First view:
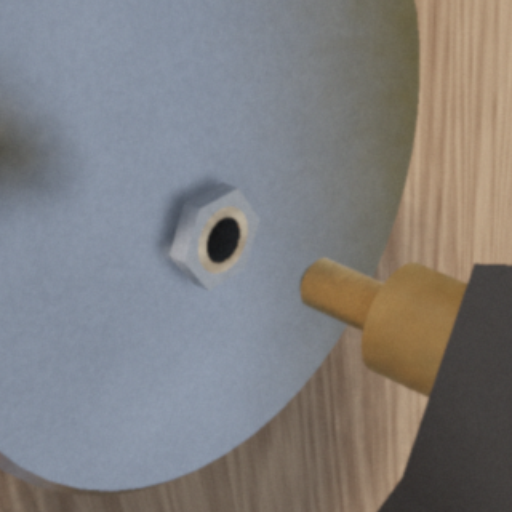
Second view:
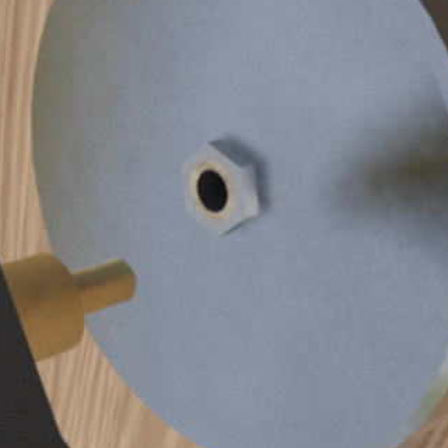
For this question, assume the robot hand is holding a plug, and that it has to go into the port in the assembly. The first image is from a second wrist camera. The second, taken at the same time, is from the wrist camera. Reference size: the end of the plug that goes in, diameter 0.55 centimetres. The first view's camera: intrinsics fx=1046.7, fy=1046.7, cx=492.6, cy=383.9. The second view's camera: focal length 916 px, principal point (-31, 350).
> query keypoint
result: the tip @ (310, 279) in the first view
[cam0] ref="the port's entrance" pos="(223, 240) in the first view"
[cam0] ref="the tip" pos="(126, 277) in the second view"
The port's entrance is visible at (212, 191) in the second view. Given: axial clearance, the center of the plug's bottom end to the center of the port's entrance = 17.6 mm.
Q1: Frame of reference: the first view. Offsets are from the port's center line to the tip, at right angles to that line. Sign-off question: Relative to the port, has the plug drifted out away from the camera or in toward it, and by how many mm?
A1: In toward the camera, 7 mm
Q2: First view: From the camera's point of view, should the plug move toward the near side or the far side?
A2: Toward the far side.
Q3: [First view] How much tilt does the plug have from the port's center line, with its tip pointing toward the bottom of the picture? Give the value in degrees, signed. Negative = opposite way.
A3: -1
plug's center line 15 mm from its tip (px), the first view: (428, 332)
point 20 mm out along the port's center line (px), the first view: (359, 297)
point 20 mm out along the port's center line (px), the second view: (90, 232)
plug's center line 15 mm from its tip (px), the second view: (25, 311)
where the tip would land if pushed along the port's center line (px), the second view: (231, 238)
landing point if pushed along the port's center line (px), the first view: (187, 227)
